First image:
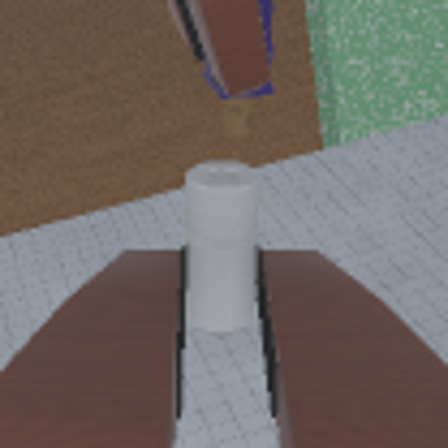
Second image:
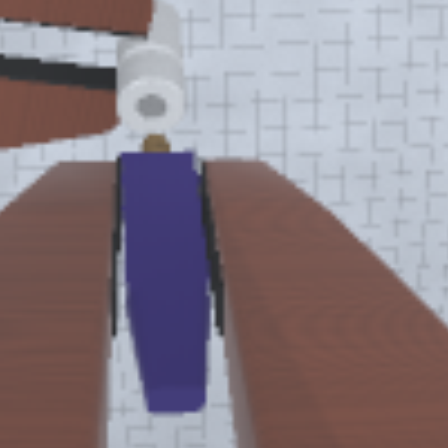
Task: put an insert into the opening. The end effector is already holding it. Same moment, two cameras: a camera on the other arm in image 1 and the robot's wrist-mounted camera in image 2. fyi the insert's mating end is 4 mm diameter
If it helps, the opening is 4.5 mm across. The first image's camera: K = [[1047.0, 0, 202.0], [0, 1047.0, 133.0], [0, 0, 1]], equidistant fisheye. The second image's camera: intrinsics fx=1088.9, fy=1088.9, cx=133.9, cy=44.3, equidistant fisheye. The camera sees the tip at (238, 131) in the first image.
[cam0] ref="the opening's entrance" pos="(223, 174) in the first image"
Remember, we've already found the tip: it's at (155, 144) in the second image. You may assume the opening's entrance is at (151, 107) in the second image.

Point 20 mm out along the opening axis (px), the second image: (153, 199)

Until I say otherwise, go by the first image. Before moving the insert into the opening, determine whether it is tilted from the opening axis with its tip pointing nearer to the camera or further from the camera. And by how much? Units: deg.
Unclear from this view: somewhere between 10° nearer and 29° further. I'd look again from closer, or from another side.
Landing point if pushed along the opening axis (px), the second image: (154, 118)
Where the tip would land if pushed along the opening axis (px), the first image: (236, 171)

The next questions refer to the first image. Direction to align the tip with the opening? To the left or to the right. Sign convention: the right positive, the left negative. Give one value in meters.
-0.0018
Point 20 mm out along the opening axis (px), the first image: (228, 34)

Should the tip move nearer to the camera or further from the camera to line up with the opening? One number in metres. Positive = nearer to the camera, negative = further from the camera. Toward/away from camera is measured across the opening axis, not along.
0.0010

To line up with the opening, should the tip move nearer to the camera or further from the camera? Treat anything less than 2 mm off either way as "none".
none
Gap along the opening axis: 0.0060 m
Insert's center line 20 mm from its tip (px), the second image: (162, 236)

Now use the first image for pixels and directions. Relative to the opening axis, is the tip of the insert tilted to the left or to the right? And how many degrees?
Hard to tell from this view: somewhere between 1° left and 34° right. A closer look or another angle would help.
